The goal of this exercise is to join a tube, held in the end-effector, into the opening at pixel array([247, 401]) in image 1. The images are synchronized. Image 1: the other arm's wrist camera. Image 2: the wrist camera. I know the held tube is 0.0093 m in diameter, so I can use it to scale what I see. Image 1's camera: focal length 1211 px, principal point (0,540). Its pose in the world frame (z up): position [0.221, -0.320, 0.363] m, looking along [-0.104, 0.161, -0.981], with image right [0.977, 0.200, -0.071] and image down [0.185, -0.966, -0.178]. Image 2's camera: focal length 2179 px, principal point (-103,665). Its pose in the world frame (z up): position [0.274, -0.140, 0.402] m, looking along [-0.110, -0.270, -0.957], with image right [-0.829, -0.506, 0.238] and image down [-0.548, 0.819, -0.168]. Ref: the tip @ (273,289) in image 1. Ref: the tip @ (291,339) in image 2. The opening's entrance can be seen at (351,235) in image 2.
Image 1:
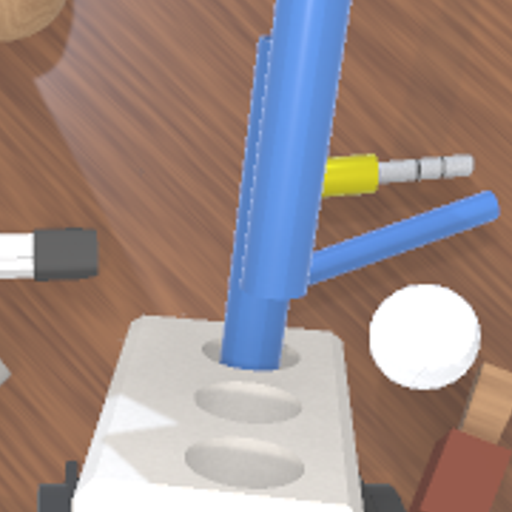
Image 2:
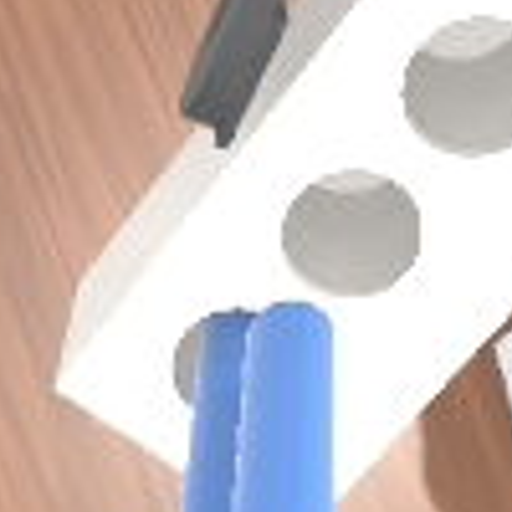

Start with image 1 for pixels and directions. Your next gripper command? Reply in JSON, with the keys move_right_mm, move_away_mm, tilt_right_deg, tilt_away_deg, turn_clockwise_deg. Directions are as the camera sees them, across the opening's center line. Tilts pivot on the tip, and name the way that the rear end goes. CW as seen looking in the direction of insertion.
{"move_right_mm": -1.4, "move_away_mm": -8.0, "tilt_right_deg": 0, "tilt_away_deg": 0, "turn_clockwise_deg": 0}
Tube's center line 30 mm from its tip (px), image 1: (304,63)
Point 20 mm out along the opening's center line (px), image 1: (266,263)
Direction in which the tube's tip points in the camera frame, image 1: [-0.02, 0.87, 0.49]
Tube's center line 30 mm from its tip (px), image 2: (284,482)
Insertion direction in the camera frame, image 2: [0.17, -0.57, 0.81]
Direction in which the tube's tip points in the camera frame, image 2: [0.16, -0.57, 0.81]
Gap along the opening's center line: 14.1 mm
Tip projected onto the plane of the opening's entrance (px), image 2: (293,281)
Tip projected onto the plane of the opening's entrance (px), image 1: (260,382)
